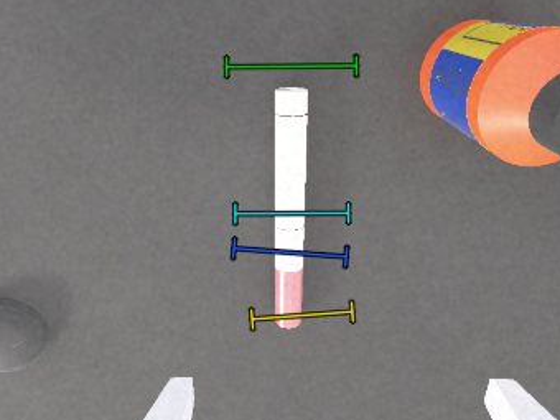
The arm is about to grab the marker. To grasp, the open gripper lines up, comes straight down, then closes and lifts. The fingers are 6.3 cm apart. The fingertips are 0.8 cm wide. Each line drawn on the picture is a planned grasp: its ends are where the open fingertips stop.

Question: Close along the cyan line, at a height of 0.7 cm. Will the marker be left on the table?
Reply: No
